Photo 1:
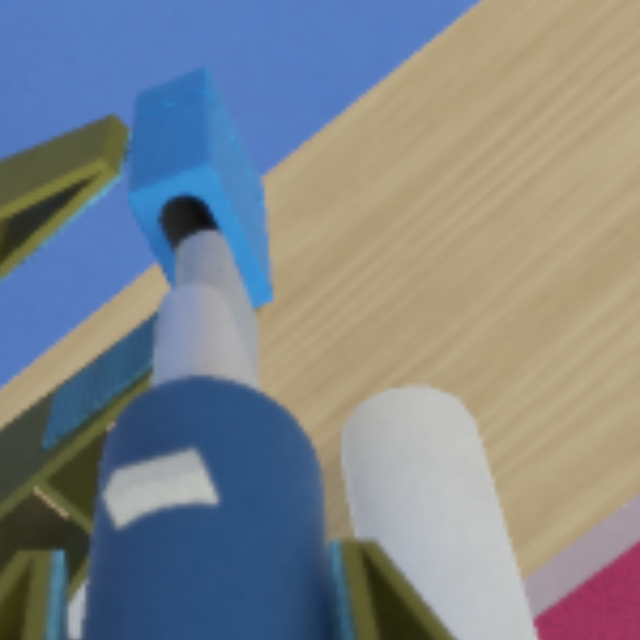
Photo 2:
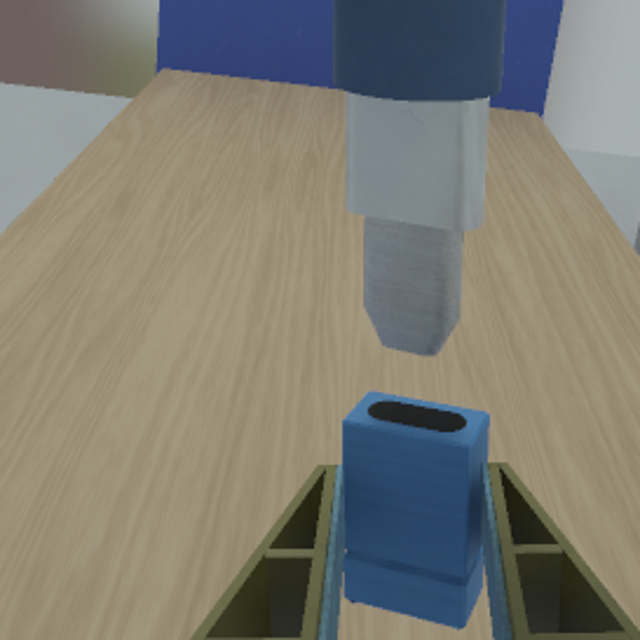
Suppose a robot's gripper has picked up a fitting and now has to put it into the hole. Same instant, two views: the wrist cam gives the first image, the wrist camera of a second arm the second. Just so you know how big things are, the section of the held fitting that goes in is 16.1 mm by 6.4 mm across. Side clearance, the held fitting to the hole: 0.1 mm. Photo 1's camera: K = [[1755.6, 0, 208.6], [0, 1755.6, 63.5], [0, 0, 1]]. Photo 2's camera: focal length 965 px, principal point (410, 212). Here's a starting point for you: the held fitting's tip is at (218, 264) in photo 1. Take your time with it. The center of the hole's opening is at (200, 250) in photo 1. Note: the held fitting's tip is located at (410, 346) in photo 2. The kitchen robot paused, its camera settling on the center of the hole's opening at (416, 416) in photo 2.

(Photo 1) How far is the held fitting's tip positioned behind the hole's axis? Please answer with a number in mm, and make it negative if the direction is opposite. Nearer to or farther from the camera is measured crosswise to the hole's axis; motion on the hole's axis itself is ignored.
-3

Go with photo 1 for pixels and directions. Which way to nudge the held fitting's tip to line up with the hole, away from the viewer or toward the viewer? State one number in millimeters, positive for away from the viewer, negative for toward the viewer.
3

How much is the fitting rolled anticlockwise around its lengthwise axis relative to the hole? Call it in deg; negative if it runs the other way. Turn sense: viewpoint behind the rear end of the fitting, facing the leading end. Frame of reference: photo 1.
-4.5
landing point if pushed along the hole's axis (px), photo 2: (409, 404)
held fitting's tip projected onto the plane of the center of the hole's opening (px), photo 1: (217, 225)

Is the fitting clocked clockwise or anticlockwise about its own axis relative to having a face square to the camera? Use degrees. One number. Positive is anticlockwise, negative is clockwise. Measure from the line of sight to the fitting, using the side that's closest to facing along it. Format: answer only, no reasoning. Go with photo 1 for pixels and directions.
19.9
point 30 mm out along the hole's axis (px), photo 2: (419, 237)
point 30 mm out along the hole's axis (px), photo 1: (201, 376)
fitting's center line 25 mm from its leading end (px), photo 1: (215, 381)
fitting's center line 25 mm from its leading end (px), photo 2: (413, 198)
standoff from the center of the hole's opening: 10 mm

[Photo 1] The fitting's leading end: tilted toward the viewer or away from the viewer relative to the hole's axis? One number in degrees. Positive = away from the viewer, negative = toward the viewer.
-2.0

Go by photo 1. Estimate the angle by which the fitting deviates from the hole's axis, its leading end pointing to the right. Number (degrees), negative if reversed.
1.4

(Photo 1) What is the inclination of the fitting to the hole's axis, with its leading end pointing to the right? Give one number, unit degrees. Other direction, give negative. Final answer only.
1.4

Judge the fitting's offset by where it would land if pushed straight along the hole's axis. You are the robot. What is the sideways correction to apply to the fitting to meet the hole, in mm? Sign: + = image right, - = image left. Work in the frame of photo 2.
+1 mm

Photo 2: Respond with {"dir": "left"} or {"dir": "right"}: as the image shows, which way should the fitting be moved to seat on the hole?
{"dir": "right"}
